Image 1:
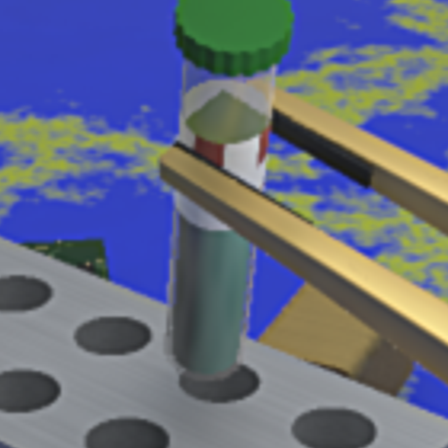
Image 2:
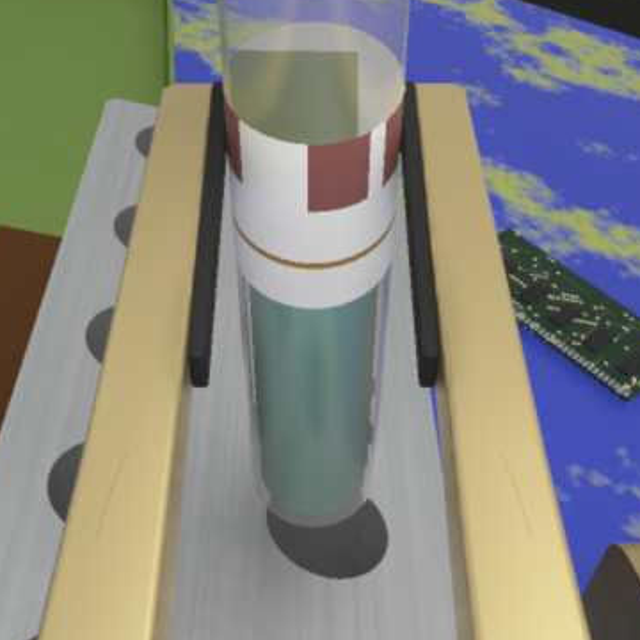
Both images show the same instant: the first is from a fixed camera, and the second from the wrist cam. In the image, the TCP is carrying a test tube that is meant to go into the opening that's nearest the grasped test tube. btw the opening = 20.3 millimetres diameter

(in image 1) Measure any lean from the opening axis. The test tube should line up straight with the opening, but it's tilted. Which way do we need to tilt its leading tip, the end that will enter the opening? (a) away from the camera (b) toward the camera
b

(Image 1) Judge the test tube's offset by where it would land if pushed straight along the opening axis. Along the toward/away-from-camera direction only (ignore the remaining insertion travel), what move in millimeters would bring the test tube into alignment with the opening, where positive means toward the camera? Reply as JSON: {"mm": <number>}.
{"mm": -3.4}

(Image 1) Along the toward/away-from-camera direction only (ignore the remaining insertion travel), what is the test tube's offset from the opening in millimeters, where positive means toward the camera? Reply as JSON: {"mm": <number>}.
{"mm": 3.4}

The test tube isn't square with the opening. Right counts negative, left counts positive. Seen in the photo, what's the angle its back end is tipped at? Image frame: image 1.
-3°

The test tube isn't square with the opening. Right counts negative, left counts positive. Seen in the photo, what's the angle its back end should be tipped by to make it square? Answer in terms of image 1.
3°

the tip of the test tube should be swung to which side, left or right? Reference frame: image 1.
right

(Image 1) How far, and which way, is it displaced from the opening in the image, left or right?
3.6 mm left
